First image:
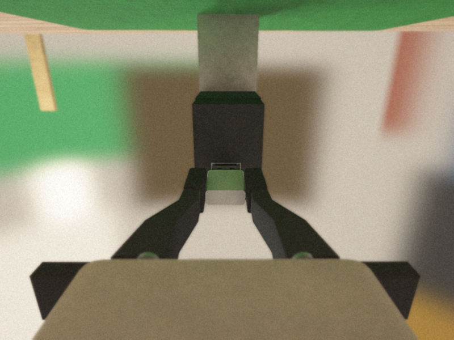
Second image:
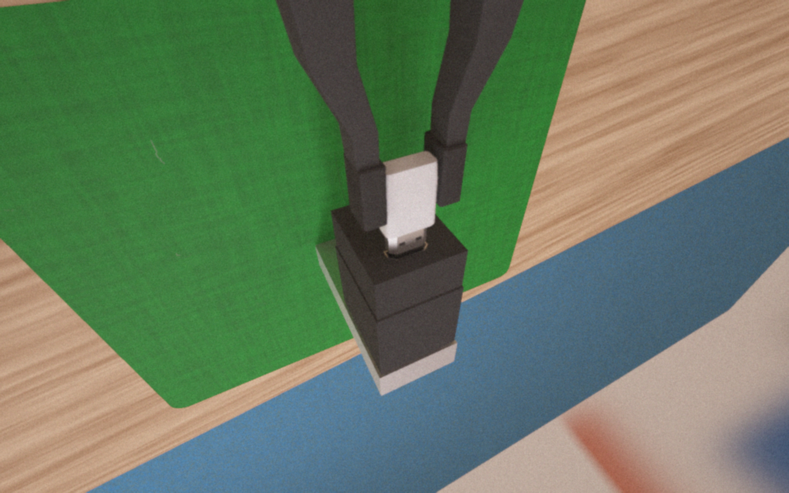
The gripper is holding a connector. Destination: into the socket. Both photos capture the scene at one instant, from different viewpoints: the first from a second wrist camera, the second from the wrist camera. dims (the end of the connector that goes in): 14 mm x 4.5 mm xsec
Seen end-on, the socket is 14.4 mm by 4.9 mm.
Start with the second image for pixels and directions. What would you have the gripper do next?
It's lined up and straight, so push it straight in.
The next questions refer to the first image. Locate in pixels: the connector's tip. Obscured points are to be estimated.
(225, 169)
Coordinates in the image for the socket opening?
(226, 168)
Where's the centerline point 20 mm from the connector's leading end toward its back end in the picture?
(225, 185)
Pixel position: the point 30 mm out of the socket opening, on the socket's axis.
(225, 192)
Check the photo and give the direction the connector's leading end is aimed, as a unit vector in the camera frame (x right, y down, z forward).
[0.00, -0.35, 0.94]
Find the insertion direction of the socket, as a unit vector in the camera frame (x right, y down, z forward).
[0.00, -0.35, 0.93]
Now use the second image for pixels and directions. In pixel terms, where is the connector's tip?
(407, 246)
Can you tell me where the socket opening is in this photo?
(407, 250)
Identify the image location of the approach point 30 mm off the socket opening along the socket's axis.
(408, 175)
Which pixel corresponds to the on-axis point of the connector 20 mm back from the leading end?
(407, 198)
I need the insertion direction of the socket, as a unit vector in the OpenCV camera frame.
[0.01, 0.72, 0.69]
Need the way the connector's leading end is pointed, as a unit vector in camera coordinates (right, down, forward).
[0.02, 0.72, 0.70]
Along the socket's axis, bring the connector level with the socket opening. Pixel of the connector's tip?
(407, 250)
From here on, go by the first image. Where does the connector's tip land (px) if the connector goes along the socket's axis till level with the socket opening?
(225, 168)
